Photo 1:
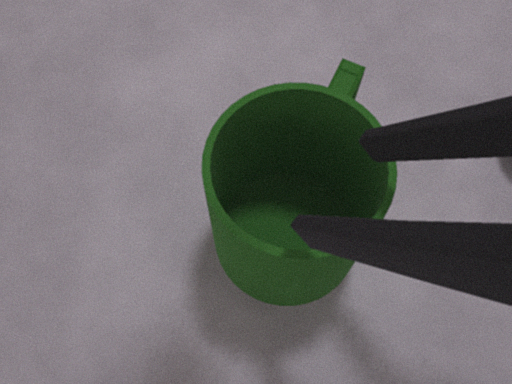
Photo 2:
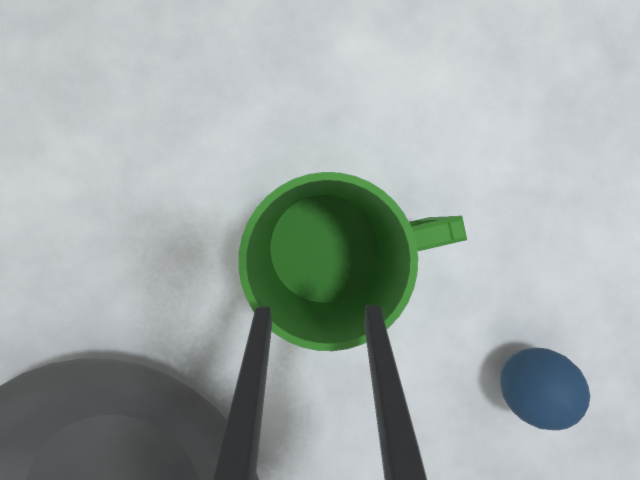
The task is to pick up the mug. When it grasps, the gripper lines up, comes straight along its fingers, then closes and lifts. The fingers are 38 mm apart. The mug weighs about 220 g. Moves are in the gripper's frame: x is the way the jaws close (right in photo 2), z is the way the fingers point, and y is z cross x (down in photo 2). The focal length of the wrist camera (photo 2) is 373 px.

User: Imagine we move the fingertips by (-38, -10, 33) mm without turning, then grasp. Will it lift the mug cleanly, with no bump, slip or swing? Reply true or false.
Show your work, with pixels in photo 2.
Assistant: Open fingertips: (192, 245) and (275, 245)
Their height above the table: 82 mm
Way in: clear.
The fingers overlap it by 13 mm from their tips.
Width at the pads: 4 mm
Once gripped, the pads press on it about 5° from head-on.
Weight: about 220 g
Center of mass: (335, 250)
The pads can hold that.
Answer: true

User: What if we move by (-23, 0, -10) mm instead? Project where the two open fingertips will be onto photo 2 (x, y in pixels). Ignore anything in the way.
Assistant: (207, 335) and (306, 334)

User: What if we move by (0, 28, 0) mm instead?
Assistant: (276, 356) and (360, 355)

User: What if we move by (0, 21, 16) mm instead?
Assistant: (277, 318) and (358, 317)

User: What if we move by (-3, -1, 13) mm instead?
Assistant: (267, 289) and (355, 288)
